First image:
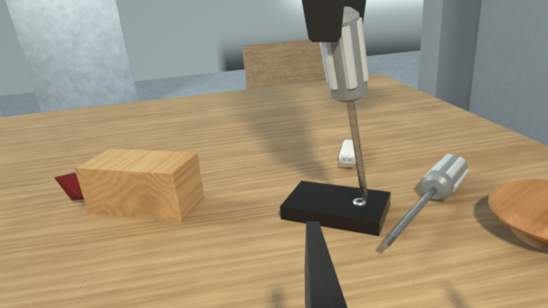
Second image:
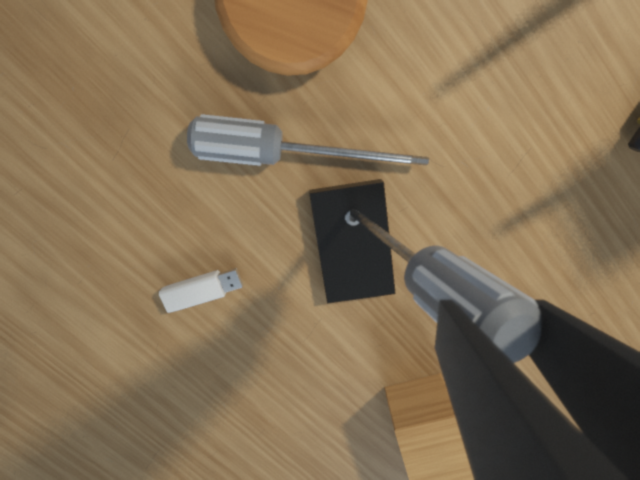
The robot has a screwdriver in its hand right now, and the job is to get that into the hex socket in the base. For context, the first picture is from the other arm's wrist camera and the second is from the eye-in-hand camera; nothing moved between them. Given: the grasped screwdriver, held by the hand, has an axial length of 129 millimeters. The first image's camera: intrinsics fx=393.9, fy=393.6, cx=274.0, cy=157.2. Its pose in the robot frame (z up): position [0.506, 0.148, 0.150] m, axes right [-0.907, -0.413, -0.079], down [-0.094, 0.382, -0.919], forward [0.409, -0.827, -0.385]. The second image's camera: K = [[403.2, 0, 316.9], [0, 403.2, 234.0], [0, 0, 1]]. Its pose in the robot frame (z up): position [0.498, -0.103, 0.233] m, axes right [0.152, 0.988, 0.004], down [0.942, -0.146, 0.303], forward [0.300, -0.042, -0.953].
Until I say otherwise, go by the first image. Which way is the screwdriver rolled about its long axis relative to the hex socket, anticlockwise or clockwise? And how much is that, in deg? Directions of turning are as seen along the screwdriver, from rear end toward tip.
Unclear from this view: somewhere between 18.0° clockwise and 11.0° anticlockwise. I'd look again from closer, or from another side.

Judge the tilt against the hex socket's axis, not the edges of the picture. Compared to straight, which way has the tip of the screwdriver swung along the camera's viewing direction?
Away from the camera

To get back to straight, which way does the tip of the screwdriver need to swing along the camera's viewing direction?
Toward the camera

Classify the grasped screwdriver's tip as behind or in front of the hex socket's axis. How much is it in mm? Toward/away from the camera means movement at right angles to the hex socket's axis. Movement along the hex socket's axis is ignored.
0.9 mm in front

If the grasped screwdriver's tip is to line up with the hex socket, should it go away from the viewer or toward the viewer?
away
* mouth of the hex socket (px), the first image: [359, 201]
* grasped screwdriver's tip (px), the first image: [365, 199]
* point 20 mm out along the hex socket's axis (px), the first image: [359, 175]
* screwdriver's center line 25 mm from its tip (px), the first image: [360, 171]
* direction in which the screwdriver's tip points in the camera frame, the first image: [0.24, 0.80, 0.55]
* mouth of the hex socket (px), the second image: [353, 218]
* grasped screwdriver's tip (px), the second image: [353, 212]
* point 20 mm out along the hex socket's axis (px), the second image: [356, 228]
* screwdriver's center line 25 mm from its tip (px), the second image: [370, 225]
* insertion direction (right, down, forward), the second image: [0.00, -0.30, 0.95]
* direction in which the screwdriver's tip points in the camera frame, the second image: [-0.26, -0.32, 0.91]
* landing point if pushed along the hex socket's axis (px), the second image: [352, 211]
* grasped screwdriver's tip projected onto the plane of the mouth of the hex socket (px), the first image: [365, 201]

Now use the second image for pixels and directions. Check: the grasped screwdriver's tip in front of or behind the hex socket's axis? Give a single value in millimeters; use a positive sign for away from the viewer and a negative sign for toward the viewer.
-3.7

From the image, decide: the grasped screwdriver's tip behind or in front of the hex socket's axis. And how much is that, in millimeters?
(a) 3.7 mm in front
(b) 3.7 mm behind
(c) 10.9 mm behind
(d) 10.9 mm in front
a
